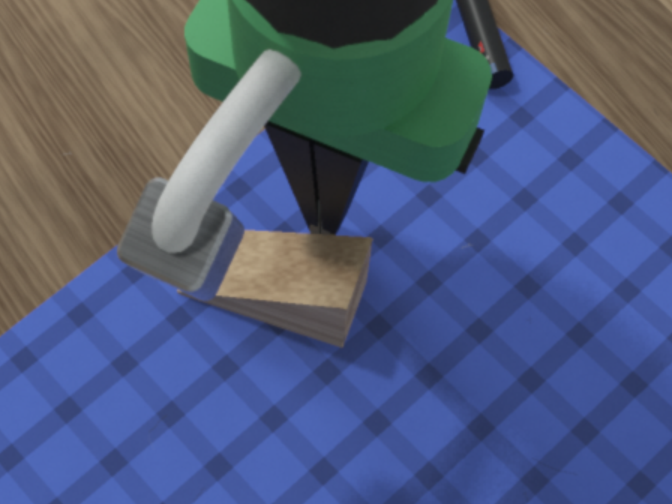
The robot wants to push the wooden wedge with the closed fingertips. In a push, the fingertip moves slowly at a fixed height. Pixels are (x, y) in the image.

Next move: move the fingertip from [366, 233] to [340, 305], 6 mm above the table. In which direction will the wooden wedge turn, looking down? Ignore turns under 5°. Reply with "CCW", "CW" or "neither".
CW
